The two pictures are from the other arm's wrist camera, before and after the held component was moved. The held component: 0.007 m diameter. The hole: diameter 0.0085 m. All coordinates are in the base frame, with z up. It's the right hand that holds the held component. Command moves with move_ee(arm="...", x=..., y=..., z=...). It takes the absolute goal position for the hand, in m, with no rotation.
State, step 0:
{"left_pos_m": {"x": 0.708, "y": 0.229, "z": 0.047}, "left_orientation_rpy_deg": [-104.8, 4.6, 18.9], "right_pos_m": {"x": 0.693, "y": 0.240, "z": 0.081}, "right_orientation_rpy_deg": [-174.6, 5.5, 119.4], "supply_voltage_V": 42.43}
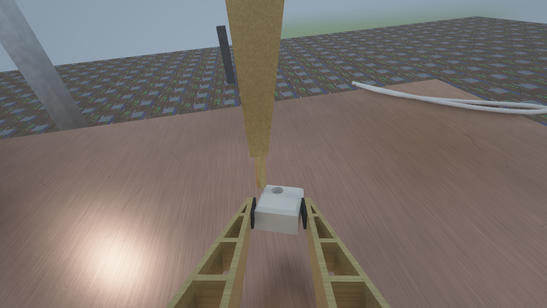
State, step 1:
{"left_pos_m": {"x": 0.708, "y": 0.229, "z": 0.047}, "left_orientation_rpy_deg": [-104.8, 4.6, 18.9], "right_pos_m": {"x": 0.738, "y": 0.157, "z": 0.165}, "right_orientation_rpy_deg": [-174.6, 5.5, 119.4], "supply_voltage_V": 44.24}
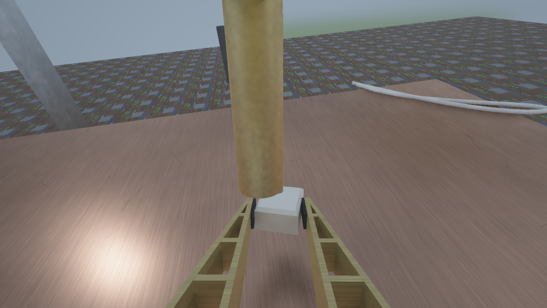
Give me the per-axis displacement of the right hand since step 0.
{"x": 0.045, "y": -0.083, "z": 0.084}

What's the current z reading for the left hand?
0.047
